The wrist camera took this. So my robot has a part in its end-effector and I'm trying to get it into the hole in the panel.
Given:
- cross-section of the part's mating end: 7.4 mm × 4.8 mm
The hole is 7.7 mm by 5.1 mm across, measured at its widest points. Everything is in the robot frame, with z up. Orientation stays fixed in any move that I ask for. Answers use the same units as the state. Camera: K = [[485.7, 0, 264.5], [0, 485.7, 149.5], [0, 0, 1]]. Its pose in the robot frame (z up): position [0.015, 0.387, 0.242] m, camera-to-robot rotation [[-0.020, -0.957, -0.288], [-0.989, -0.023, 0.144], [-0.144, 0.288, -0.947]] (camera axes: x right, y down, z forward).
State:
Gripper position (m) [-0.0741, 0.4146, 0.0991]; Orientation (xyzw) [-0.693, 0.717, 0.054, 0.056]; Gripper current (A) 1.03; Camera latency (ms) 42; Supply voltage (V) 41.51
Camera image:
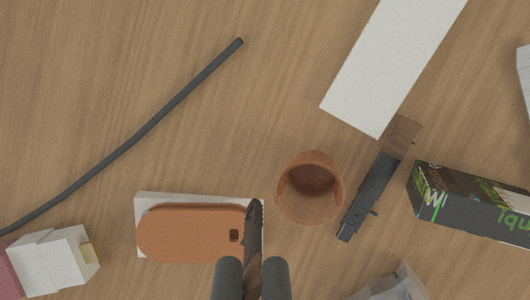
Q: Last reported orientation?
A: [-0.693, 0.717, 0.054, 0.056]
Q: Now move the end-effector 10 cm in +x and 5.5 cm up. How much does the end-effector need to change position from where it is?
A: [0.1000, 0.0000, 0.0550]
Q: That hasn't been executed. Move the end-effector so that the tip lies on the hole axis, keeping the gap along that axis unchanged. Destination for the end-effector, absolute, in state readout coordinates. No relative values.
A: [-0.1042, 0.4262, 0.1008]
